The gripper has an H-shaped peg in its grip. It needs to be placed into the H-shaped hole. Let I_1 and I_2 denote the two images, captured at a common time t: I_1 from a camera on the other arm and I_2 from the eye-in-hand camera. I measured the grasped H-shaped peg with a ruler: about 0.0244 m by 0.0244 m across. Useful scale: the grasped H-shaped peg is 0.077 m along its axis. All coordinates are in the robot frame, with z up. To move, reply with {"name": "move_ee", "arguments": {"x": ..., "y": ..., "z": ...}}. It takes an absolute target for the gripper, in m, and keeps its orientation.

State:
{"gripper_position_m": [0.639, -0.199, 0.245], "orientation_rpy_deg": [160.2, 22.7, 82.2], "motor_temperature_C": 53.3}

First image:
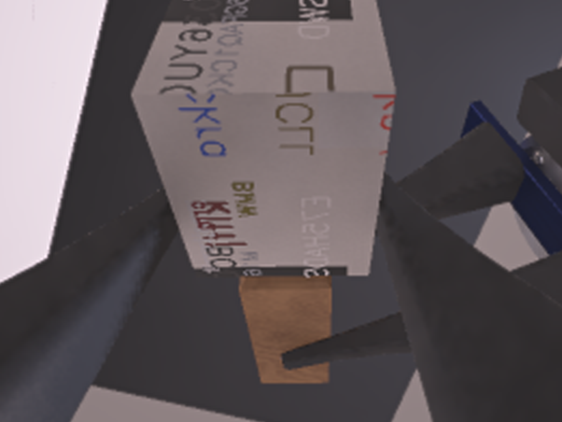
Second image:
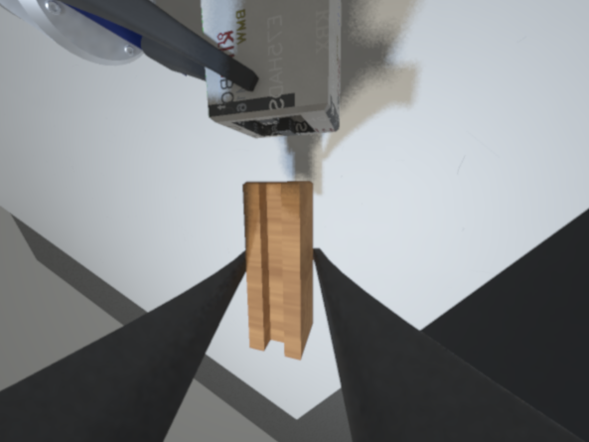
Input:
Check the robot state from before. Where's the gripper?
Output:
[0.639, -0.199, 0.245]

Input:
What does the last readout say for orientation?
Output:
[160.2, 22.7, 82.2]

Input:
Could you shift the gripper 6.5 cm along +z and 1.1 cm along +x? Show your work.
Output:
Now at [0.639, -0.199, 0.245]
Move by [0.011, 0.000, 0.065]
x: 0.639 + 0.011 = 0.650
y: -0.199 + 0.000 = -0.199
z: 0.245 + 0.065 = 0.310
Answer: {"name": "move_ee", "arguments": {"x": 0.650, "y": -0.199, "z": 0.310}}
